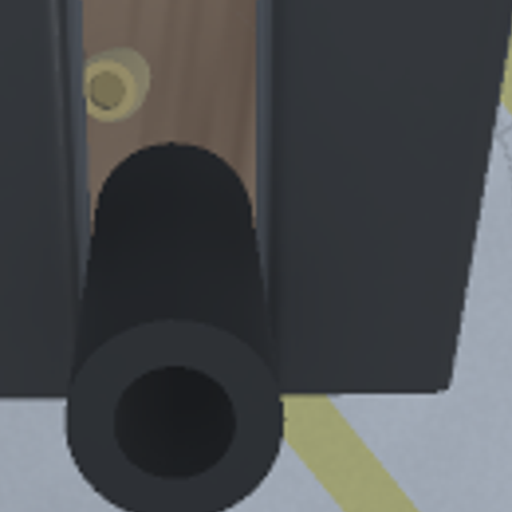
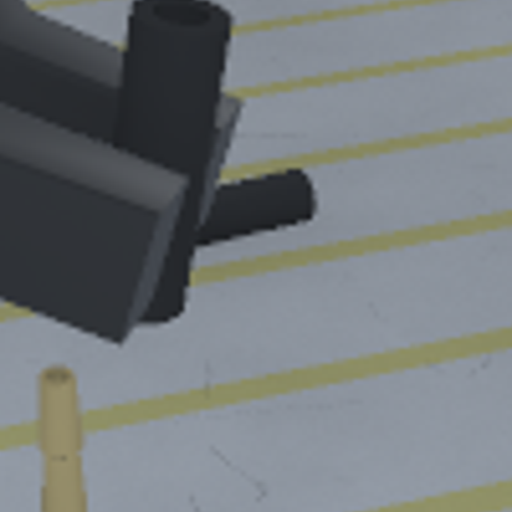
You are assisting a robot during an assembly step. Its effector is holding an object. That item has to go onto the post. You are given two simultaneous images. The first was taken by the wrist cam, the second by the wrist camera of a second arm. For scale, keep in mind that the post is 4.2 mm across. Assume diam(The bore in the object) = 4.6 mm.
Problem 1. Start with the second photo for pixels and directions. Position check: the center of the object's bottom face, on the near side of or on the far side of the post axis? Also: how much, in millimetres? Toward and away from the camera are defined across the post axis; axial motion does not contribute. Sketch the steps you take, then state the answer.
Leading end at (137, 300), post at (56, 375)
Gap along the axis ≈ 6.6 mm
Pushed straight on, it lands at (139, 366)
Its miss has a component of 6.3 px to the far side
Scale that way ≈ 6.02 px/mm
Offset = 6.3 / 6.02 = 1.0 mm
Answer: 1.0 mm to the far side

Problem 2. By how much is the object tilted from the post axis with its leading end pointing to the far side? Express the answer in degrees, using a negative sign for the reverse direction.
+4

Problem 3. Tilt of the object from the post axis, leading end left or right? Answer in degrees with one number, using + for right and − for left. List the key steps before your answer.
Leading end at (137, 300)
20 mm back along its center line: (169, 93)
If it were straight, that would be at (128, 86)
The difference has a component of 40.1 px right
At about 12.23 px/mm, that's 40.1 / 12.23 = 3.3 mm
Its back end leans asin(3.3 / 20) = 9° that way, so its leading end points left
Answer: -9
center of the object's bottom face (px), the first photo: (173, 218)
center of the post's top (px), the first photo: (106, 90)
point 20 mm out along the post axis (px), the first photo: (89, 106)
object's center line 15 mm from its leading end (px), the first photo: (174, 314)
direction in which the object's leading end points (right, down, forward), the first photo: [-0.01, -0.36, 0.93]
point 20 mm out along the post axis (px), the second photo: (44, 167)
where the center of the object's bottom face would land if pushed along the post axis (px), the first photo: (173, 205)

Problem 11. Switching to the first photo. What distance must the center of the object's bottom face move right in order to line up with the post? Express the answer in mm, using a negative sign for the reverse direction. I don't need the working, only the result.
-3.7

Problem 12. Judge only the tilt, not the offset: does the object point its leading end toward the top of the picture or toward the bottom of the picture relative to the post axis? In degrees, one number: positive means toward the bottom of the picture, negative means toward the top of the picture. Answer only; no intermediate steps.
-10

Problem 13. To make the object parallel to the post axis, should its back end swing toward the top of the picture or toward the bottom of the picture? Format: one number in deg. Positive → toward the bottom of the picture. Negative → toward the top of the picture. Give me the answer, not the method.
-10
